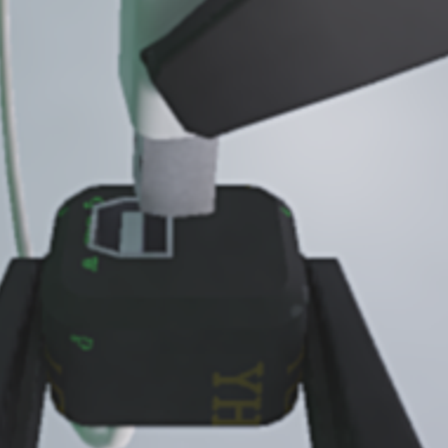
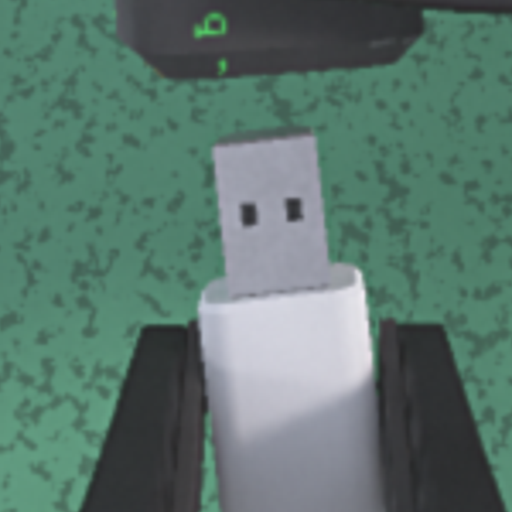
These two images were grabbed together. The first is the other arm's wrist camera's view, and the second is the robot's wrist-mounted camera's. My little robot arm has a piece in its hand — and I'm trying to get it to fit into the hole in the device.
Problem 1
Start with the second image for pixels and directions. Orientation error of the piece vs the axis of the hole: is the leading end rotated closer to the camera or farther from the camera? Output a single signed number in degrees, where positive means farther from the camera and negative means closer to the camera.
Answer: 2
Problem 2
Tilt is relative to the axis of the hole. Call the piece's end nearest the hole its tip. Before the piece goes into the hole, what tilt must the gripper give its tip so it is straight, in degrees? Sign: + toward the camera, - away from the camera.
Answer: +2°
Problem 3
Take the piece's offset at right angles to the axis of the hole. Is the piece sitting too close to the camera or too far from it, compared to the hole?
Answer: Too close
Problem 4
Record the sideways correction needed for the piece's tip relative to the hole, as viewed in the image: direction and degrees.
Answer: Right, 3°
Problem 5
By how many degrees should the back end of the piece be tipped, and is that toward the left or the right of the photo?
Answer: 3°, toward the left.
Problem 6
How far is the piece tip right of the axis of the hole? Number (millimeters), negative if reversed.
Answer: 2
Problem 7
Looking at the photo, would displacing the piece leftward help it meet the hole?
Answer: Yes
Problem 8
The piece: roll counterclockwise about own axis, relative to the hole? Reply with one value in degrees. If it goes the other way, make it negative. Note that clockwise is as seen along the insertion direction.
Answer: 12
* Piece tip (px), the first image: [170, 191]
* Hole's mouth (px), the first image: [131, 226]
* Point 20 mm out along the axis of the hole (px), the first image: [127, 69]
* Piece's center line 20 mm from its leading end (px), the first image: [180, 30]
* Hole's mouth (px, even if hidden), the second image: [234, 55]
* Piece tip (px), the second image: [264, 133]
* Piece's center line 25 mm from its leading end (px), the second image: [298, 447]
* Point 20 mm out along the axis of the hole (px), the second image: [245, 295]
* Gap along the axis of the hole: 6 mm
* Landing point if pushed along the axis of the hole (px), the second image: [261, 58]
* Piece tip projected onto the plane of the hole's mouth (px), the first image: [170, 235]
